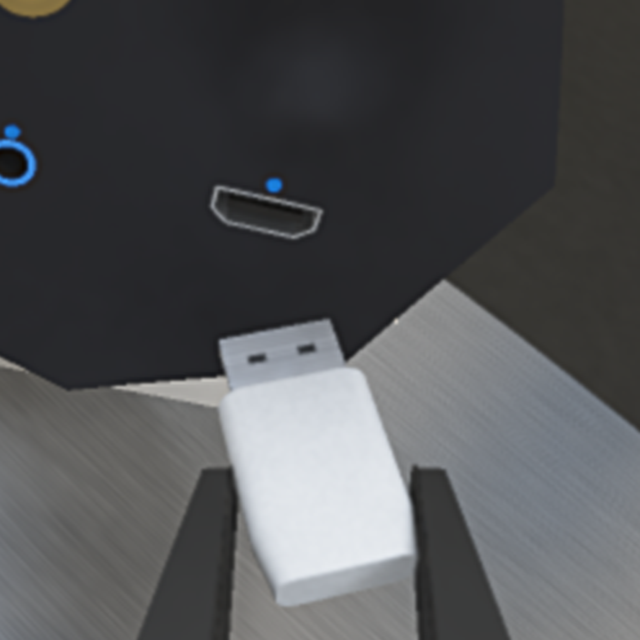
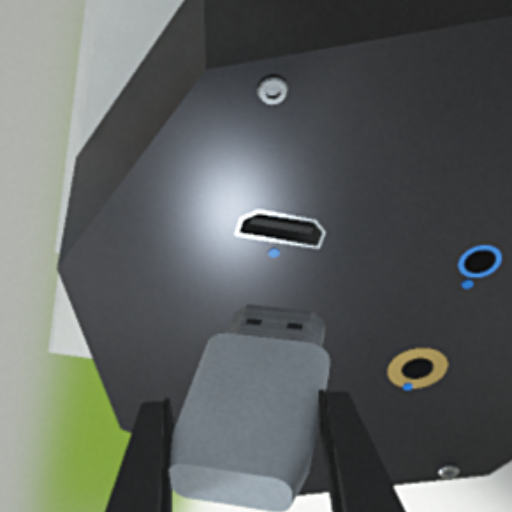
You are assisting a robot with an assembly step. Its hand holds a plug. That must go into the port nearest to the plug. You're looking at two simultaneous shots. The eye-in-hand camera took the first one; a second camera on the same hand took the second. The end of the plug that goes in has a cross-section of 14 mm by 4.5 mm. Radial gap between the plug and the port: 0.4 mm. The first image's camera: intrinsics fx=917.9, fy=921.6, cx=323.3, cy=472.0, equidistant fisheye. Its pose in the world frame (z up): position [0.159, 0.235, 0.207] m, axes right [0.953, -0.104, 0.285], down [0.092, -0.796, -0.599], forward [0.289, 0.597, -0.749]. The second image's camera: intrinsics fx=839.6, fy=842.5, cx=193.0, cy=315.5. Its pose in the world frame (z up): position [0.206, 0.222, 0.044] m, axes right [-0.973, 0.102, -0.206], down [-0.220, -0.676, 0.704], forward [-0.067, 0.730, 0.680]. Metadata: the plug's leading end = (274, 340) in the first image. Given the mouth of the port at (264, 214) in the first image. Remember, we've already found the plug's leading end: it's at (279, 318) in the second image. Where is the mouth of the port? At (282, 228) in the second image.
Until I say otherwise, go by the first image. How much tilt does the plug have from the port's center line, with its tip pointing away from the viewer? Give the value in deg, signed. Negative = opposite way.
-5
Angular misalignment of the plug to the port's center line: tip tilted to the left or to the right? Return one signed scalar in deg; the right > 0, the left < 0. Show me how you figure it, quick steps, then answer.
Tip at (274, 340)
30 mm back along its center line: (336, 546)
If it were straight, that would be at (264, 538)
The difference has a component of 73.8 px to the right
At about 9.41 px/mm, that's 73.8 / 9.41 = 7.8 mm
Its tail end leans asin(7.8 / 30) = 15° that way, so its tip points to the left
=> -15
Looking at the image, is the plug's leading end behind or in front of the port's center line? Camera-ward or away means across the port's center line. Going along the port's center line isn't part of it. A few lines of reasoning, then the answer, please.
The first image: tip at (274, 340), port at (264, 214)
The second image: tip at (279, 318), port at (282, 228)
Let g be the gap along the axis, d the offset away from the first image's camera, and s the offset to the right in the first image
s ≈ 2.5 mm
In the first image it looks 15.6 mm out along the axis: 0.58 g + 0.81 d - 0.01 s = 15.6
In the second image it looks 13.5 mm out along the axis: 0.62 g - 0.77 d - 0.14 s = 13.5
Solving: g = 24.5 mm, d = 1.7 mm
=> behind
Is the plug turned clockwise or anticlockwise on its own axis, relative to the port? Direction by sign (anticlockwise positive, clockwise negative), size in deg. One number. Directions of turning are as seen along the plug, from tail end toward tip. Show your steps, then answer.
Across its tip, its midline runs from (220, 350) to (328, 329)
Matched to the port, that would run from (221, 339) to (326, 340)
So it's rolled about 17° anticlockwise
=> 17
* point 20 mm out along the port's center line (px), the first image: (257, 304)
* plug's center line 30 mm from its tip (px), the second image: (237, 463)
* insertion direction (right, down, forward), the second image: [0.00, -0.70, 0.72]
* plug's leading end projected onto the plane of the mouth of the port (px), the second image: (268, 220)
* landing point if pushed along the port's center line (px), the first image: (281, 225)
